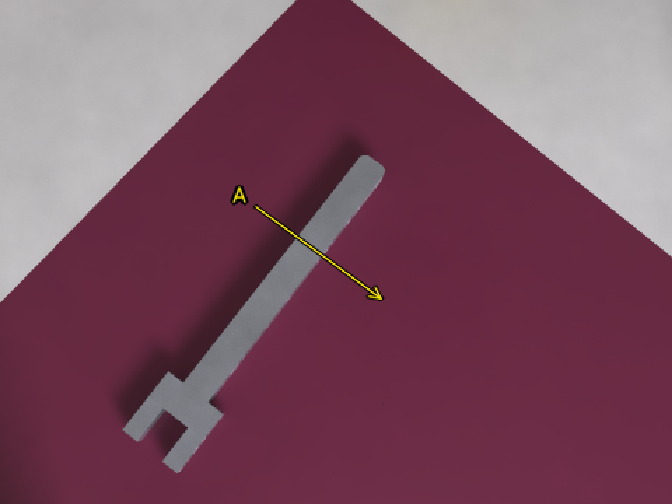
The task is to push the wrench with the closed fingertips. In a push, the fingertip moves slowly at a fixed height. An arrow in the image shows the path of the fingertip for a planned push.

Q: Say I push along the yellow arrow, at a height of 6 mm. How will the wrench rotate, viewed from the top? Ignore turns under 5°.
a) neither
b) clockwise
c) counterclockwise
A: b
